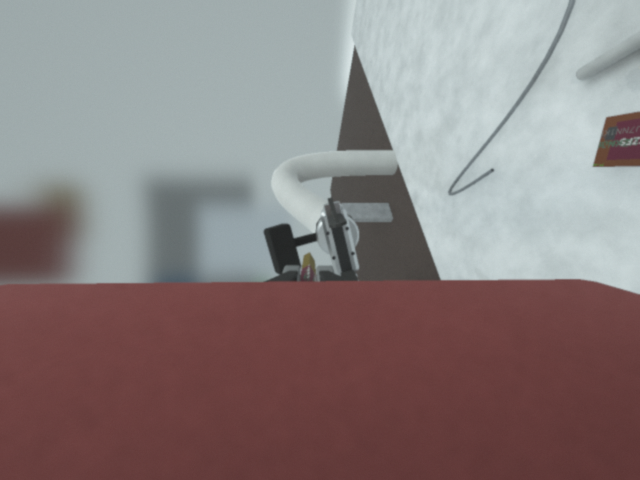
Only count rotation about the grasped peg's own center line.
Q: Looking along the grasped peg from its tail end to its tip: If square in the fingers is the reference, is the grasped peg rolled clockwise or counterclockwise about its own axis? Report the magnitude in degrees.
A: counterclockwise, 29°
